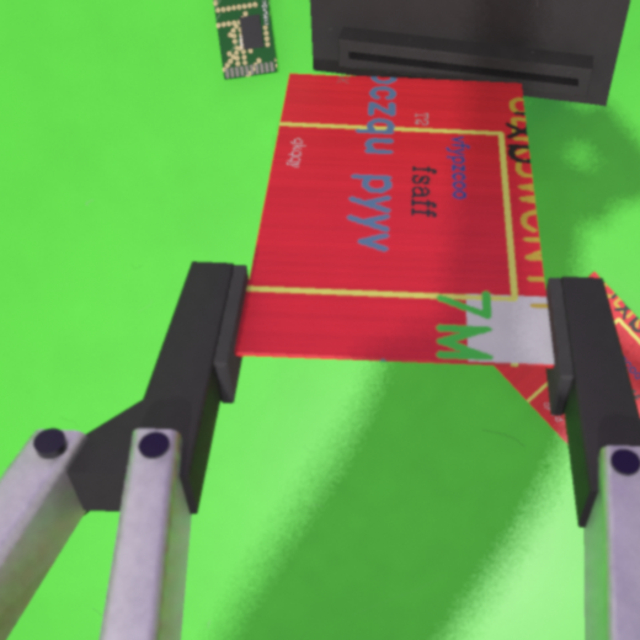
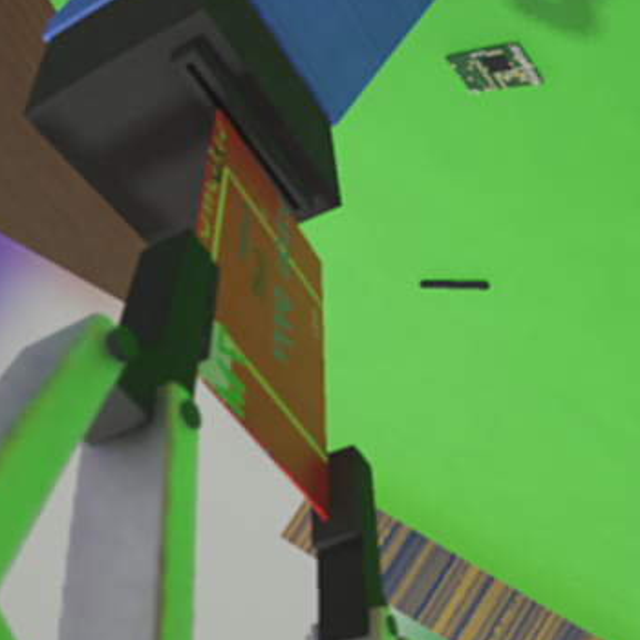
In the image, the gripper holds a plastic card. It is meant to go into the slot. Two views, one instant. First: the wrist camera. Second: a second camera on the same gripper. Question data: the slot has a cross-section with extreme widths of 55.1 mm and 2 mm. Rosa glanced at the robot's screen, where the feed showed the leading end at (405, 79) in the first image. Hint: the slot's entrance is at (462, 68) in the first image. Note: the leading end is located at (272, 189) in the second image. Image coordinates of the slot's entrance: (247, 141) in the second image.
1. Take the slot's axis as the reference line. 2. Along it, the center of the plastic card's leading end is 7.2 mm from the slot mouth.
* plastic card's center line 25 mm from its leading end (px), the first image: (403, 144)
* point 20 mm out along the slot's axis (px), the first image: (452, 115)
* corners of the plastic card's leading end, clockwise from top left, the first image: (295, 72), (515, 82), (515, 86), (295, 76)
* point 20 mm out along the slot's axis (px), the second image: (247, 190)
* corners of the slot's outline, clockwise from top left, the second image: (185, 66), (192, 63), (300, 207), (294, 210)
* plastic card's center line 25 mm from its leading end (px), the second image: (270, 246)
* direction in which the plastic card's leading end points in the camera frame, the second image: [0.01, -0.75, 0.67]
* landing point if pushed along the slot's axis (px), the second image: (272, 172)
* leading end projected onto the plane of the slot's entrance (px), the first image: (410, 63)
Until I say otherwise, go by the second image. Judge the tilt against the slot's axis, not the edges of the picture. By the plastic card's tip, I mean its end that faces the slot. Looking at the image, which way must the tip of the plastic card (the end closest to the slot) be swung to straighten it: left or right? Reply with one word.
left
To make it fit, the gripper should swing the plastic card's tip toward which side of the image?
Left
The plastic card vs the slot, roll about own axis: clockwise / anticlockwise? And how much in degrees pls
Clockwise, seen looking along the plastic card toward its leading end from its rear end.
0°
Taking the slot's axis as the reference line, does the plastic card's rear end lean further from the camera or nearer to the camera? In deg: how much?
nearer, 7°
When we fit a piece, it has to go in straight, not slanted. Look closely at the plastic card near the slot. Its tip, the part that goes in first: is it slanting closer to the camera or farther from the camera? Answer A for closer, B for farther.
B
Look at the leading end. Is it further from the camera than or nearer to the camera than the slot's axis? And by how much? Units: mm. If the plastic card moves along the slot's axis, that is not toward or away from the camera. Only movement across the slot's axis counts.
further, 10.9 mm
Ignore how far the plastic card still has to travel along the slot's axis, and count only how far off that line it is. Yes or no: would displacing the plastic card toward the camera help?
Yes
